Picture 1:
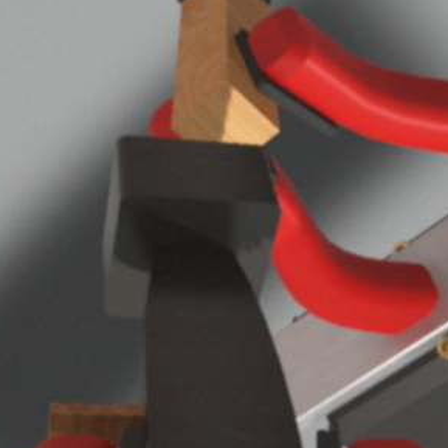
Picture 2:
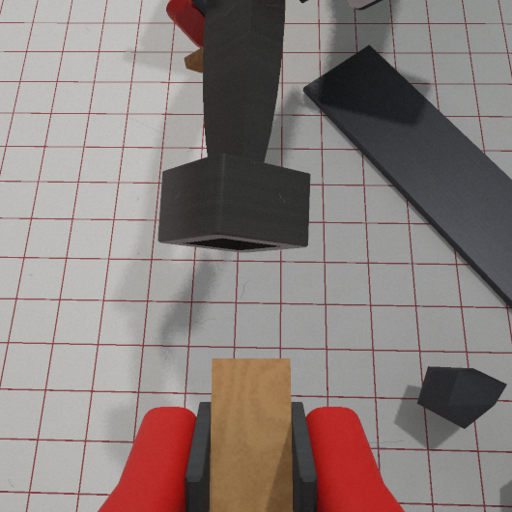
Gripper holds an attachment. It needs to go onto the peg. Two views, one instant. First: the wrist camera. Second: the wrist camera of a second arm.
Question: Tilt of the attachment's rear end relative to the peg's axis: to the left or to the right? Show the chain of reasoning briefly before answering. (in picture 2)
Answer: Leading end at (231,244)
30 mm back along its center line: (241,60)
If it were straight, that would be at (233,70)
The difference has a component of 8.1 px to the right
At about 6.07 px/mm, that's 8.1 / 6.07 = 1.3 mm
Its rear end leans asin(1.3 / 30) = 2° that way, so its leading end points to the left
=> right

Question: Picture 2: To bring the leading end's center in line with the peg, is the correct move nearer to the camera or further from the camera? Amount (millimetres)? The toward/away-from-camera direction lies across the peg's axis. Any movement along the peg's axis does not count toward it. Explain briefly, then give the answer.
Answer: Picture 2: leading end at (231,244), peg at (251,360)
Picture 1: leading end at (182,198), peg at (225,129)
Let g be the gap along the axis, d the offset away from picture 2's camera, and s the offset to the right in picture 2
s ≈ -2.9 mm
In picture 2 it looks 17.5 mm out along the axis: 1.0 g - 0.05 d = 17.5
In picture 1 it looks -5.2 mm across the axis (right is positive): -0.69 d + 0.72 s = -5.2
Solving: g = 17.7 mm, d = 4.5 mm
=> nearer, 4.5 mm

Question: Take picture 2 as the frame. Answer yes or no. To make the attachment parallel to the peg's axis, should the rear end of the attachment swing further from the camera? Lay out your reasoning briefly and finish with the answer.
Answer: Leading end at (231,244)
30 mm back along its center line: (241,60)
If it were straight, that would be at (233,70)
The difference has a component of 11.6 px nearer to the camera
At about 3.13 px/mm, that's 11.6 / 3.13 = 3.7 mm
Its rear end leans asin(3.7 / 30) = 7° that way, so its leading end points further from the camera
=> yes

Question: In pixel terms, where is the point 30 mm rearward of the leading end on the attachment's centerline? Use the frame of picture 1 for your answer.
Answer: (210,393)

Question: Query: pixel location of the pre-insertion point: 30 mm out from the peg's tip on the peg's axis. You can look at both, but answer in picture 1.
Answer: (226,271)

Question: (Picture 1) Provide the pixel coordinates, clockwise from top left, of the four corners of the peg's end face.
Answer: (171,128), (227,82), (279,131), (223,174)

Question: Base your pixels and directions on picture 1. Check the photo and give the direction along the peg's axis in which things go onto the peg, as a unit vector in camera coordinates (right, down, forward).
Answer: [-0.01, -0.54, 0.84]

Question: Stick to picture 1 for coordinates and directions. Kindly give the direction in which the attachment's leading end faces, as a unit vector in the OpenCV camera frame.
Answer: [-0.13, -0.59, 0.80]

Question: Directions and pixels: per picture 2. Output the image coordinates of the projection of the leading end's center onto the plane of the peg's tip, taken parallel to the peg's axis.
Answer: (230,362)

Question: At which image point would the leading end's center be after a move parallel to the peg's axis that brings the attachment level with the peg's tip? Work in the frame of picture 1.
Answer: (186,122)
